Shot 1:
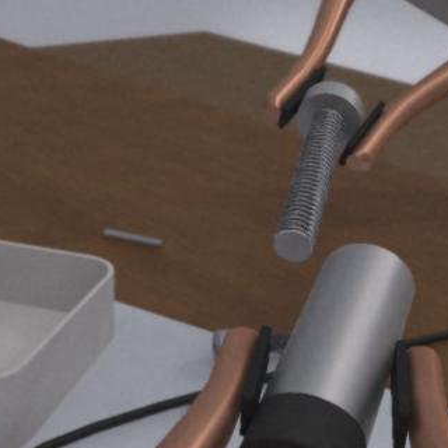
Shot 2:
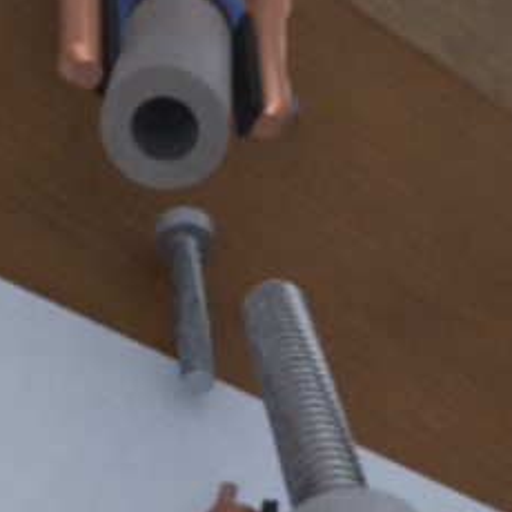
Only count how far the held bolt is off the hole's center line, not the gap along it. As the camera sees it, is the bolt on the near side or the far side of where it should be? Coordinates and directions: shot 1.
the far side
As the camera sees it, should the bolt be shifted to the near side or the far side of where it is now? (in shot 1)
the near side
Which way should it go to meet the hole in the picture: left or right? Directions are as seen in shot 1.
Right
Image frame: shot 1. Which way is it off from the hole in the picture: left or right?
Left
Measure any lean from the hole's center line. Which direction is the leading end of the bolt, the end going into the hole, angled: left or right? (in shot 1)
right
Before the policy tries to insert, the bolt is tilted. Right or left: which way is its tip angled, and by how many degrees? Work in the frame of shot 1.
Right, 7 degrees
